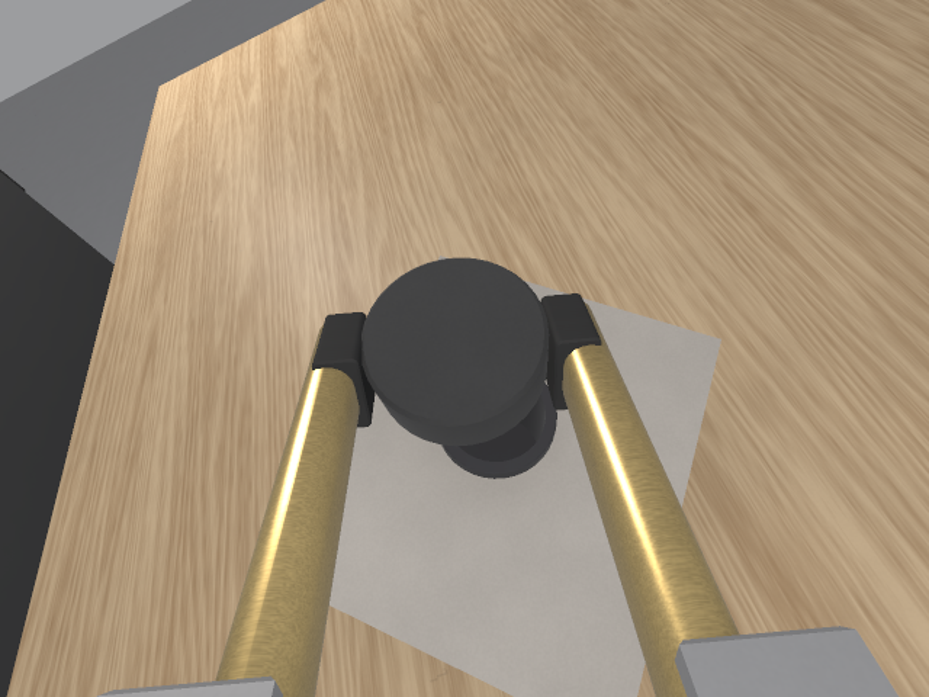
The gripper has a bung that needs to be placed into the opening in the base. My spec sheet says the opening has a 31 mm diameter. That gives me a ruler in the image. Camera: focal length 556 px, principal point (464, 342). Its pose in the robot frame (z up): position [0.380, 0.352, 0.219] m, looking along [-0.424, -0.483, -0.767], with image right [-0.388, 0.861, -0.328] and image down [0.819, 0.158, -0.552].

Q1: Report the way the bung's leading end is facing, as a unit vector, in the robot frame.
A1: [-0.05, -0.26, -0.96]

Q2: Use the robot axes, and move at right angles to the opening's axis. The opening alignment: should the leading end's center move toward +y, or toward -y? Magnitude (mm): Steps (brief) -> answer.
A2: Move to the right ≈ 6.7 mm, along [-0.46, 0.85, -0.25]
Move further from the camera ≈ 1.4 mm, along [-0.89, -0.44, 0.13]
y: 6.7 × 0.85 + 1.4 × -0.44 = 5.1 mm
=> 5.1 mm +y

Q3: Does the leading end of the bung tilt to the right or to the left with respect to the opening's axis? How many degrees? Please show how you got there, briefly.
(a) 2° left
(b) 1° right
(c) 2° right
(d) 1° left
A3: Leading end at (471, 403)
30 mm back along its center line: (459, 359)
If it were straight, that would be at (464, 355)
The difference has a component of 5.1 px to the left
At about 4.12 px/mm, that's 5.1 / 4.12 = 1.2 mm
Its tail end leans asin(1.2 / 30) = 2° that way, so its leading end points to the right
=> c

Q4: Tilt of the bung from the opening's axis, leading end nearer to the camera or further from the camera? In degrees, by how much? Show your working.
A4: Leading end at (471, 403)
30 mm back along its center line: (459, 359)
If it were straight, that would be at (464, 355)
The difference has a component of 3.4 px nearer to the camera
At about 3.65 px/mm, that's 3.4 / 3.65 = 0.9 mm
Its tail end leans asin(0.9 / 30) = 2° that way, so its leading end points further from the camera
=> 2° further

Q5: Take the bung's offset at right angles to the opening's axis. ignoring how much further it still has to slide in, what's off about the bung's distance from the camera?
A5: it's too close

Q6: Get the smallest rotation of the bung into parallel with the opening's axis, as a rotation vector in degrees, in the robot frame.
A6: [-1, -3, 1]
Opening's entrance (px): (495, 413)
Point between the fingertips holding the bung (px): (456, 336)
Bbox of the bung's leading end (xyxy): [432, 367, 511, 442]
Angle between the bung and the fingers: 62°
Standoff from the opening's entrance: 12.4 mm
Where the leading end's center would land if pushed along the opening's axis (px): (474, 419)
